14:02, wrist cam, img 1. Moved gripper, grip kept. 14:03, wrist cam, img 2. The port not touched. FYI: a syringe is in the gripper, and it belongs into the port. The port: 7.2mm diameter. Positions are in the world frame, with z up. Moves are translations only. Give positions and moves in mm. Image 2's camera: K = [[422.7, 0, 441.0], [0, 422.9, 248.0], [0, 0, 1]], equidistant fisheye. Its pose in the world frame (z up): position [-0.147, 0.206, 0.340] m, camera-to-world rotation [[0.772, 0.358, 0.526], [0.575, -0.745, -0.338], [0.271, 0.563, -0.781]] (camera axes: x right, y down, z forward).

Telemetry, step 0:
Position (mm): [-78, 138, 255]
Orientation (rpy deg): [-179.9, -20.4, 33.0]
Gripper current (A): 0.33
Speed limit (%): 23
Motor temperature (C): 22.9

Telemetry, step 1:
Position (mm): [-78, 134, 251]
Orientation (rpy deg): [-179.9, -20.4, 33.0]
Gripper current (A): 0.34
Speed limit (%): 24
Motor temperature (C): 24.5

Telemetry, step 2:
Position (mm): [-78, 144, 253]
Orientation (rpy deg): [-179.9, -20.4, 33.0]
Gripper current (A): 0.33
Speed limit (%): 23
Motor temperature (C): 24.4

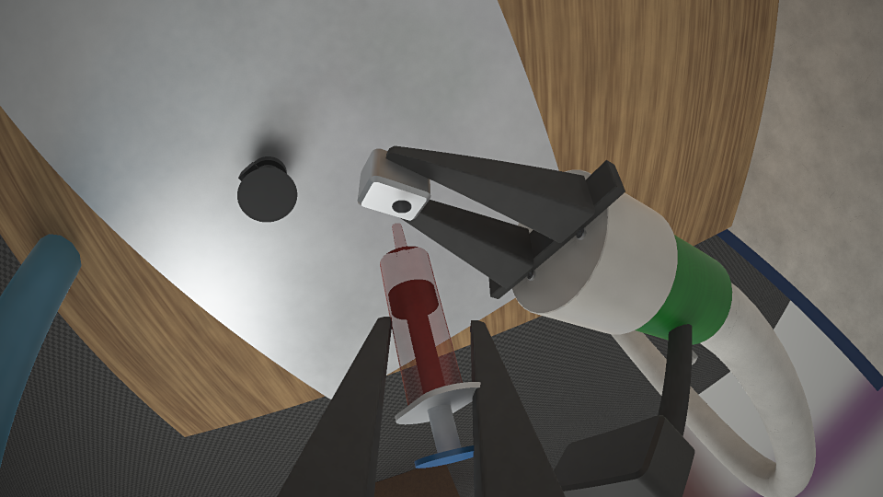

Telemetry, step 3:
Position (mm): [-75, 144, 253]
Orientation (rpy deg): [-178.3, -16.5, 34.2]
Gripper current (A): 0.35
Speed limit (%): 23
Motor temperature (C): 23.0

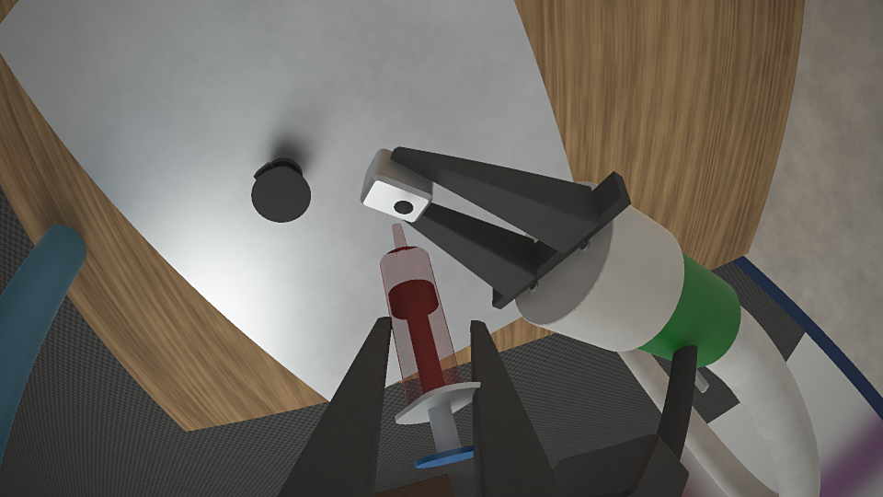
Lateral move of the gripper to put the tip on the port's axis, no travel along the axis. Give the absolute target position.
[-74, 145, 253]
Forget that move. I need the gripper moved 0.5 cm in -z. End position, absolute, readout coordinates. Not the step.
[-75, 144, 248]
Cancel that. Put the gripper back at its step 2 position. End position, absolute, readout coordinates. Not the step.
[-78, 144, 253]
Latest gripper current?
0.35 A
